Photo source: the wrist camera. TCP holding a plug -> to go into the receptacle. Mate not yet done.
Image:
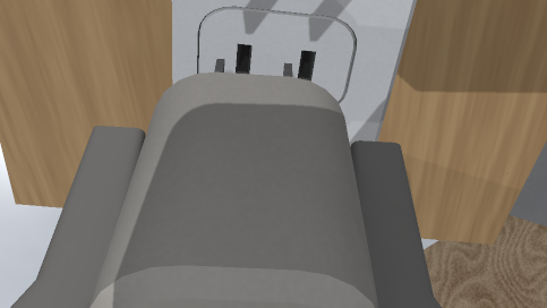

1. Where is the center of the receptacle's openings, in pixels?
[275, 62]

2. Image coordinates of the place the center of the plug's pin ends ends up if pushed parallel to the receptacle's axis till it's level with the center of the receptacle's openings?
[255, 56]

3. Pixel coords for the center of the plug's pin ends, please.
[253, 74]

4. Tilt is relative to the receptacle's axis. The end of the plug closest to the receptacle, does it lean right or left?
It leans left.

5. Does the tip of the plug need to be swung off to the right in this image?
Yes.

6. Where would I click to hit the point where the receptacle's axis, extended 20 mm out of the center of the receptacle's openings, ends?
[270, 134]

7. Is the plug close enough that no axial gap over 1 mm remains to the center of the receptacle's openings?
no

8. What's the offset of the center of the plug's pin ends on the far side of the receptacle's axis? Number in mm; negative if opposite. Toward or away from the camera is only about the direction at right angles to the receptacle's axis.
-1.3

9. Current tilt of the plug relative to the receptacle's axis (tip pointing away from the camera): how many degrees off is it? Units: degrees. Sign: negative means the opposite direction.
+9

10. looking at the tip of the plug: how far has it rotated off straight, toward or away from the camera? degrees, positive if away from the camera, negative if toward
+9°

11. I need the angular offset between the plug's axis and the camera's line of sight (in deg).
31 degrees
